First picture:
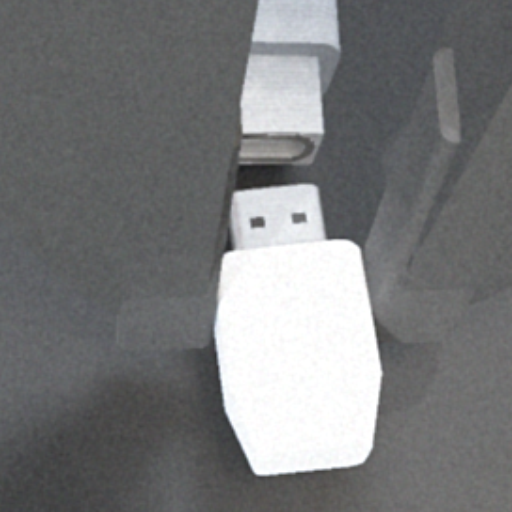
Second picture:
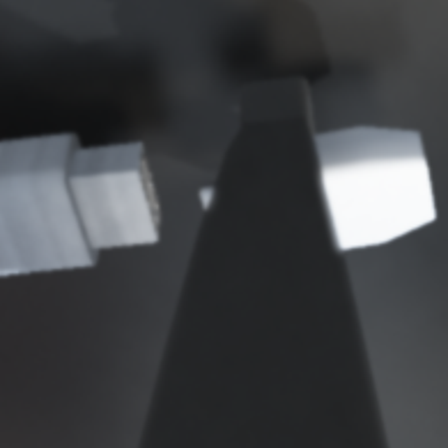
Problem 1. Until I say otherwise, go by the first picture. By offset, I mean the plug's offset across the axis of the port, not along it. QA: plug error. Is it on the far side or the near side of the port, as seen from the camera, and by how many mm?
Near side, 4.6 mm
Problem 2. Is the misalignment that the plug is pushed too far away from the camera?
No
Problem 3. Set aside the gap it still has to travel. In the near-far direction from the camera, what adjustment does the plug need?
Move it farther from the camera.
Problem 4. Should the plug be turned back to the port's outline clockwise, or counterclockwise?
clockwise
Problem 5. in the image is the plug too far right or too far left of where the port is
too far right
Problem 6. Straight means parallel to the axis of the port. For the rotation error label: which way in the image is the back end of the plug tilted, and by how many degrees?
Right, 5°
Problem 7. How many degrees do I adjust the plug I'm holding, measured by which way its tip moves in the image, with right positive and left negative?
5°
